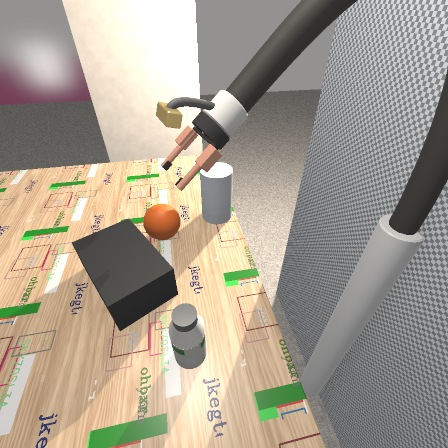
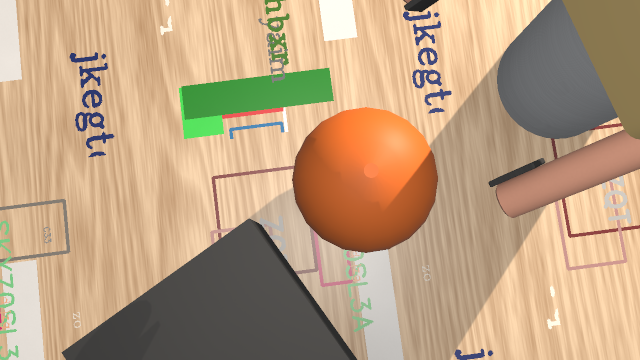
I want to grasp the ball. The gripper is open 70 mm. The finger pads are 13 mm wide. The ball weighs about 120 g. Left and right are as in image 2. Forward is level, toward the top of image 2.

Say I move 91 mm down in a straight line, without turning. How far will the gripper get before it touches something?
About 48 mm
